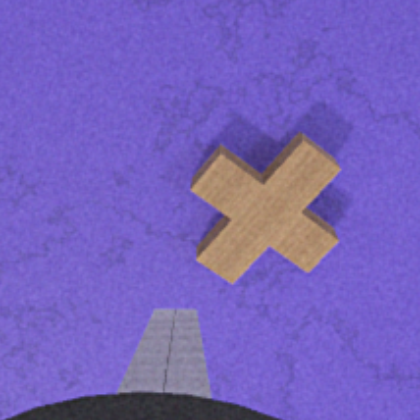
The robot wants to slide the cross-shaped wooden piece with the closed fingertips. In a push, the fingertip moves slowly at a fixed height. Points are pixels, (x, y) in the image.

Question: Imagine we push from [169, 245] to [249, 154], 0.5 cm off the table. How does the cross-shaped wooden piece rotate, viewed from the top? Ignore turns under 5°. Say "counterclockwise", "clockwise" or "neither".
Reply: clockwise
